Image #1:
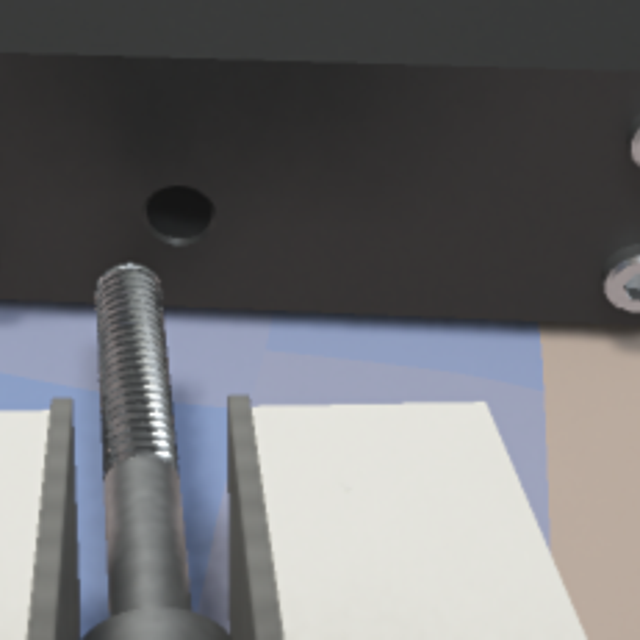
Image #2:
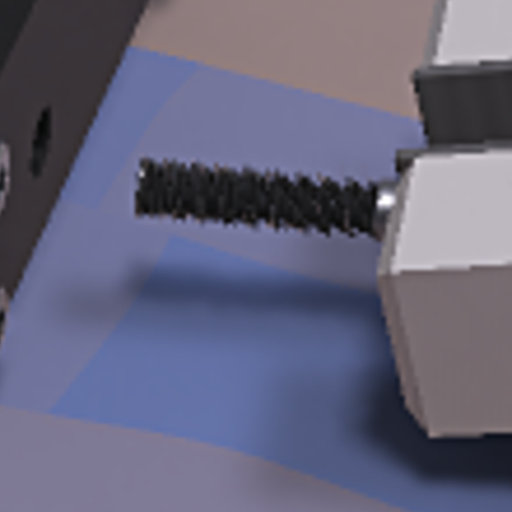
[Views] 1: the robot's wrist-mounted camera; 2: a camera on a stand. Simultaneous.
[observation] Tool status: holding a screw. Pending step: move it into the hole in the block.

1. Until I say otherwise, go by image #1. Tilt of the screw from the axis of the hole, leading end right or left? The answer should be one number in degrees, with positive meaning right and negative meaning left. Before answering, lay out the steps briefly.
Leading end at (128, 287)
20 mm back along its center line: (142, 501)
If it were straight, that would be at (103, 500)
The difference has a component of 39.0 px right
At about 15.89 px/mm, that's 39.0 / 15.89 = 2.5 mm
Its back end leans asin(2.5 / 20) = 7° that way, so its leading end points left
Final answer: -7

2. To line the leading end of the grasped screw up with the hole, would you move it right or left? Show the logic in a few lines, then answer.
Leading end at (128, 287), hole at (179, 215)
Gap along the axis ≈ 8.8 mm
Pushed straight in, it lands at (136, 214)
Its miss has a component of 42.3 px left
Scale that way ≈ 12.49 px/mm
Offset = 42.3 / 12.49 = 3.4 mm
Final answer: right
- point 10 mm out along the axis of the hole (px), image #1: (172, 300)
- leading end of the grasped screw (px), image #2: (139, 186)
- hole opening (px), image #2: (41, 141)
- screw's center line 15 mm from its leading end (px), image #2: (332, 205)
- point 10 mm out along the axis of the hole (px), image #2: (165, 163)
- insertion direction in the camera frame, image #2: [-0.97, -0.15, 0.16]
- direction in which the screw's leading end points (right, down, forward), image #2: [-0.99, -0.09, 0.06]
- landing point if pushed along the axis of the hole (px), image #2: (29, 167)

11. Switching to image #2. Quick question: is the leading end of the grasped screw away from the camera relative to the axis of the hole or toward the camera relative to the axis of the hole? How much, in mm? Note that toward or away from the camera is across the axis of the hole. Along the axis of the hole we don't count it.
toward, 2.7 mm

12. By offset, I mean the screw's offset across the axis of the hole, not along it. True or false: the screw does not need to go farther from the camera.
False
